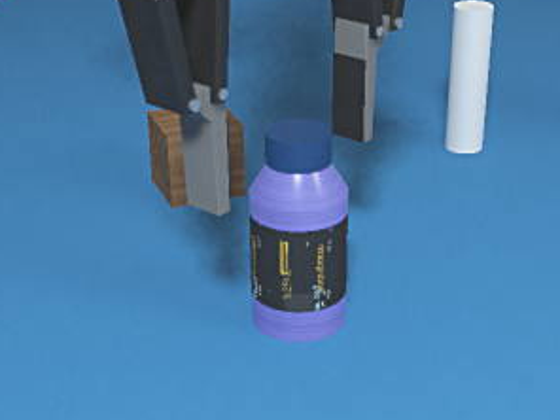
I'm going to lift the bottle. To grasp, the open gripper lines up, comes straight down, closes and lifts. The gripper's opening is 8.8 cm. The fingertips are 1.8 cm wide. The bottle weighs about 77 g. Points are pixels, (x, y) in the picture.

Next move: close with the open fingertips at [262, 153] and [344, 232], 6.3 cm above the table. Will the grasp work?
Yes.
